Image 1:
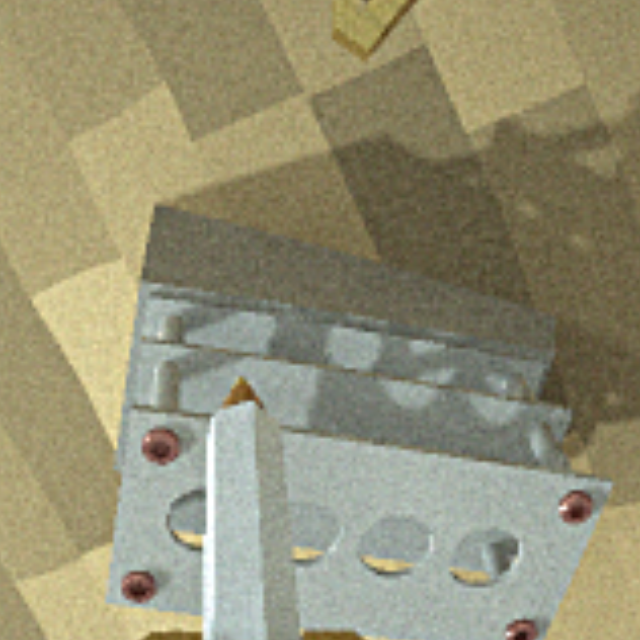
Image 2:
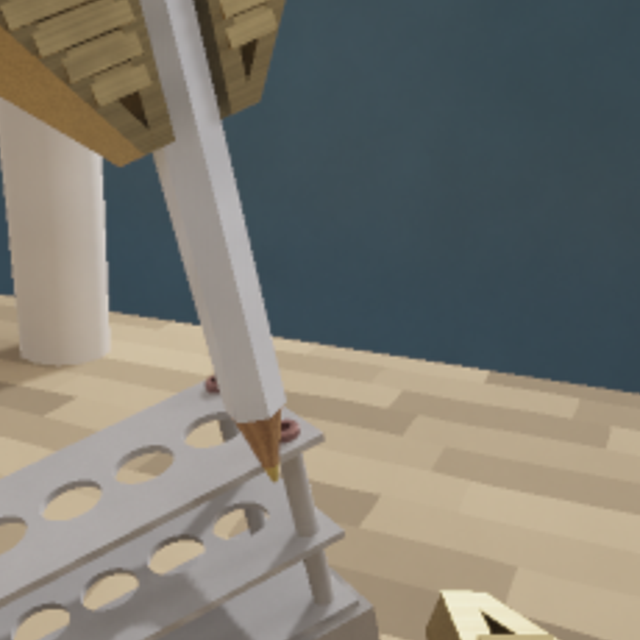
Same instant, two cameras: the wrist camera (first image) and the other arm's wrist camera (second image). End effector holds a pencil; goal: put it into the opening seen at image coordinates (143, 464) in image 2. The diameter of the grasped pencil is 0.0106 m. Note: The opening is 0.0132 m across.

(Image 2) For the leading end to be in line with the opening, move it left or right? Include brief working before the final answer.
Leading end at (274,481), opening at (143,464)
Gap along the axis ≈ 1.7 mm
Pushed straight in, it lands at (276,488)
Its miss has a component of 119.8 px right
Scale that way ≈ 5.18 px/mm
Offset = 119.8 / 5.18 = 23.1 mm
Answer: Left
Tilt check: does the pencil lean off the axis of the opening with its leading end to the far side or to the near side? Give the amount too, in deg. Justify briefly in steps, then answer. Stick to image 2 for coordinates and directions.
If it were straight, the pencil would be seen about 55° from end-on
It's seen about 55° from end-on
Its tail end leans 55 - 55 = 0°
Answer: 0 deg
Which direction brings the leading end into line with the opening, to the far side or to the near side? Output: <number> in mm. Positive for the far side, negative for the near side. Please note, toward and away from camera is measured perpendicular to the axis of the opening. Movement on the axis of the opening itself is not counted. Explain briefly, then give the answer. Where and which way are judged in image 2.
Image 2: leading end at (274,481), opening at (143,464)
Image 1: leading end at (241,379), opening at (302,534)
Let g be the gap along the axis, d the offset away from image 2's camera, and s the offset to the right in image 2
s ≈ 23.1 mm
In image 2 it looks -11.0 mm out along the axis: 0.86 g + 0.52 d - 0.04 s = -11.0
In image 1 it looks -6.5 mm across the axis (right is positive): -0.57 d - 0.82 s = -6.5
Solving: g = 1.5 mm, d = -21.8 mm
Answer: 21.8
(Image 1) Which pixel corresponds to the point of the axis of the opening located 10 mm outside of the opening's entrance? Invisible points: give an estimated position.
(306,571)
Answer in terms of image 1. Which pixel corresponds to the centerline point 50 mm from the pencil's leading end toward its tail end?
(249,590)
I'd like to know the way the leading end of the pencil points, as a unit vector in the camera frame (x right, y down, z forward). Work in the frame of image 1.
[0.00, -0.57, 0.82]
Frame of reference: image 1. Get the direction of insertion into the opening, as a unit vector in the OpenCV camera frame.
[0.00, -0.57, 0.82]
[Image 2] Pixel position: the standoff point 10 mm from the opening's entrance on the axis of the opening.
(128,423)
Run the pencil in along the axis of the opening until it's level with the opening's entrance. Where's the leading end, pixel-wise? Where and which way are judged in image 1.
(241,374)
